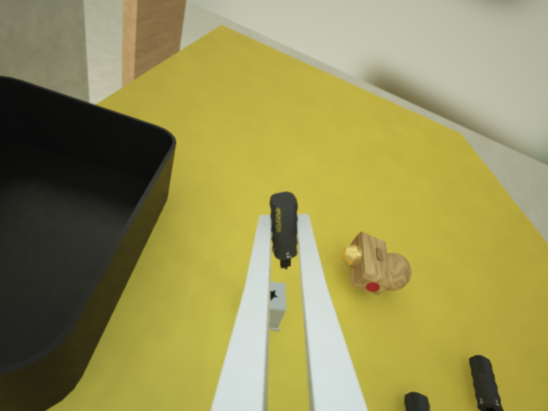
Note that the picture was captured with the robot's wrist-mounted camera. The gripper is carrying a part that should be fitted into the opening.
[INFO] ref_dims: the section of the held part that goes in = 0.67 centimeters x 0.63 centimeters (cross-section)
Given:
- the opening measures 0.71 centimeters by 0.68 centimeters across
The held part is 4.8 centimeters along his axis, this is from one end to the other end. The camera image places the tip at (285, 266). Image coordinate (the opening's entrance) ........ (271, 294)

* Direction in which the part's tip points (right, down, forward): [0.03, 0.81, 0.59]
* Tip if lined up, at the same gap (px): (278, 275)
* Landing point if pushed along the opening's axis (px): (278, 285)
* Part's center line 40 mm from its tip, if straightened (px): (301, 218)
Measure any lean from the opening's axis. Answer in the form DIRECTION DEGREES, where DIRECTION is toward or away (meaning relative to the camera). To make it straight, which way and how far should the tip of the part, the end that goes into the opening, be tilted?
away 2.8
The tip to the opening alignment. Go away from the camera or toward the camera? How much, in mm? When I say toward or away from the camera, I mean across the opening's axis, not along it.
Toward, 8.1 mm
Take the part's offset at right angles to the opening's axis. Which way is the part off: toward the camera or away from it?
Away from the camera, 8.1 mm.
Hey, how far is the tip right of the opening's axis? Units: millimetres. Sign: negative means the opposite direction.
2.1
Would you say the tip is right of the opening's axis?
Yes
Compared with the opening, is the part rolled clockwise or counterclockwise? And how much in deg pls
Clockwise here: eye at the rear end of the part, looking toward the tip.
Counterclockwise, 17.4°
